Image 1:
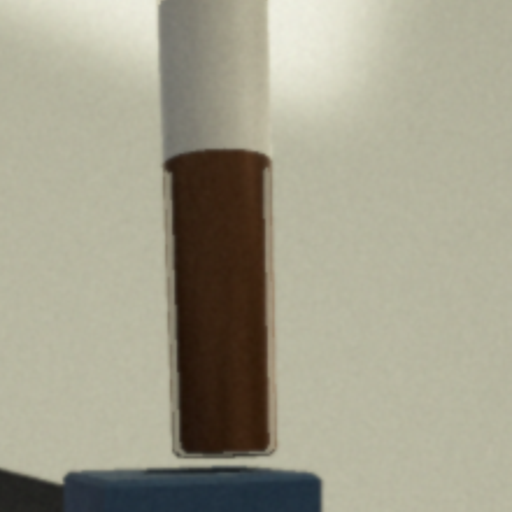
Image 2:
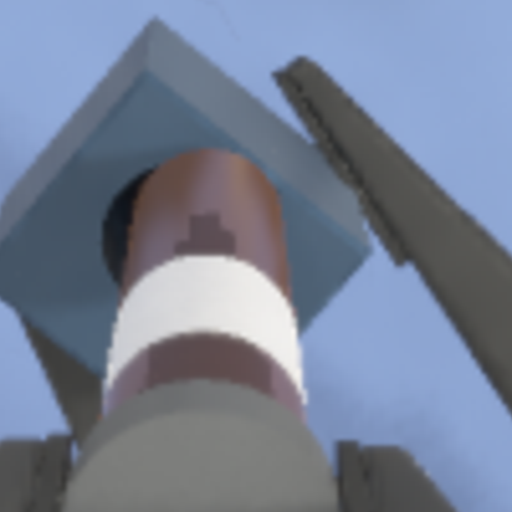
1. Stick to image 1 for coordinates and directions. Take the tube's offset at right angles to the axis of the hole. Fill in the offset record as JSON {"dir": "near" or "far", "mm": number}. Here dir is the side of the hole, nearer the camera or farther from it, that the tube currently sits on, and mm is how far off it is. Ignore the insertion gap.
{"dir": "far", "mm": 1}

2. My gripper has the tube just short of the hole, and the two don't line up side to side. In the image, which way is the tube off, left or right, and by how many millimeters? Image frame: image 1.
Right, 5 mm

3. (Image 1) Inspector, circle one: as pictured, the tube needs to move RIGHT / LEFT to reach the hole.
Left
